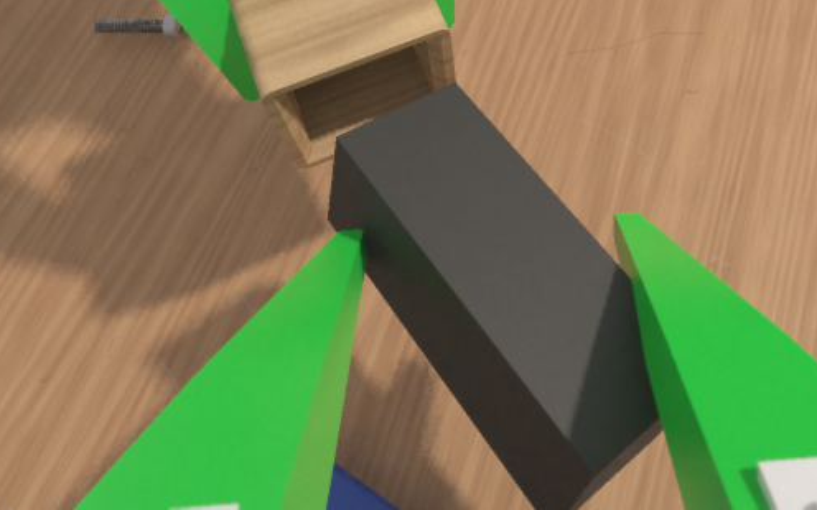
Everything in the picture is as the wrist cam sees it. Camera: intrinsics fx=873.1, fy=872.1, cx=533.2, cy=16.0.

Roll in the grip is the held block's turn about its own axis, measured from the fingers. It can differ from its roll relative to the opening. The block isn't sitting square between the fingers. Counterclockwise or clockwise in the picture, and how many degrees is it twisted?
Clockwise, 15°
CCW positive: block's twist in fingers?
-15°
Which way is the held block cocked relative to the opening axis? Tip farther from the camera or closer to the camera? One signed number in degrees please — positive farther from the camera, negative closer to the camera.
4
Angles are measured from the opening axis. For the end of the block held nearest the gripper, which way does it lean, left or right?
right
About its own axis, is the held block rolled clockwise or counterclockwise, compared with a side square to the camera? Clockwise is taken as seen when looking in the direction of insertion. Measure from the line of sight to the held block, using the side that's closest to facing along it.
clockwise
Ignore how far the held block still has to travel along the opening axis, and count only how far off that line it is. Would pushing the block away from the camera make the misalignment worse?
No
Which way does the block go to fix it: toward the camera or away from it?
Away from the camera, 3 mm.
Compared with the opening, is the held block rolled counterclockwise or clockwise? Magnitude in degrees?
clockwise, 18°
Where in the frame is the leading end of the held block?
[390, 150]
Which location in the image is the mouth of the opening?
[370, 103]
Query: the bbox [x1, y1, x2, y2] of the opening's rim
[287, 45, 439, 156]
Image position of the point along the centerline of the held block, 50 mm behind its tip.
[586, 396]
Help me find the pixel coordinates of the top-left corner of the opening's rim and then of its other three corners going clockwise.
[287, 98], [429, 45], [439, 107], [316, 156]
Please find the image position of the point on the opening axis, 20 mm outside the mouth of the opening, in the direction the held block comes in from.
[409, 204]
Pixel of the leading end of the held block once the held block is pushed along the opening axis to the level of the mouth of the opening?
[369, 96]
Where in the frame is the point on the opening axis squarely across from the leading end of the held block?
[390, 156]
